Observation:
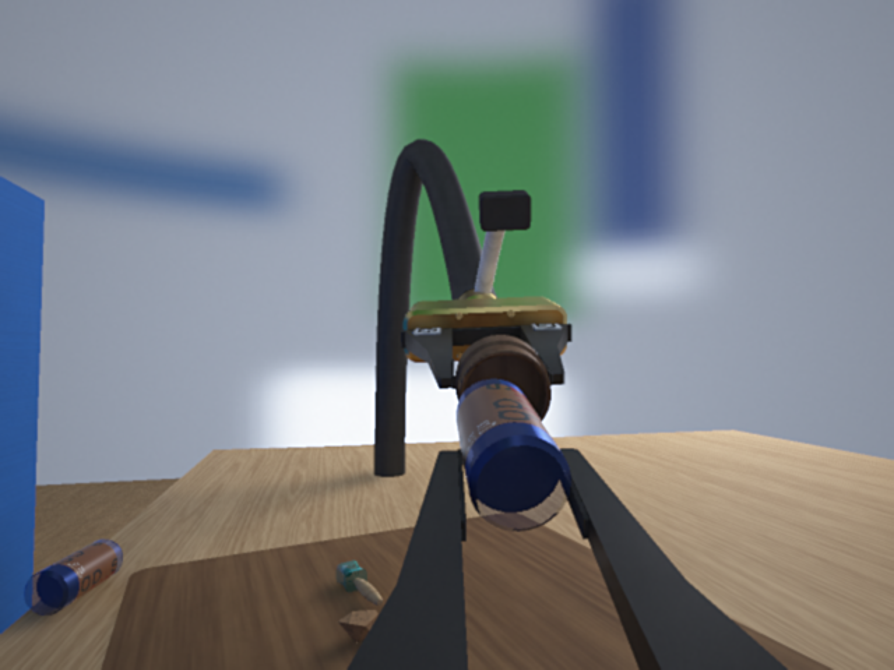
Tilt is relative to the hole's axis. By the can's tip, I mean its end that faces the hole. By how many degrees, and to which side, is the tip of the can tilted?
3° to the left
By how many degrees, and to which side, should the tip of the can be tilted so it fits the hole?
3° to the right
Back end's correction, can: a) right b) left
b
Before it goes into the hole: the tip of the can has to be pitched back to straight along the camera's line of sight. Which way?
Away from the lens
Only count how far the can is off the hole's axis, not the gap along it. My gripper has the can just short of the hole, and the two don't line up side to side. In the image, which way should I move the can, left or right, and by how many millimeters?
Right, 6.8 mm
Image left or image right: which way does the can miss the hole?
Image left
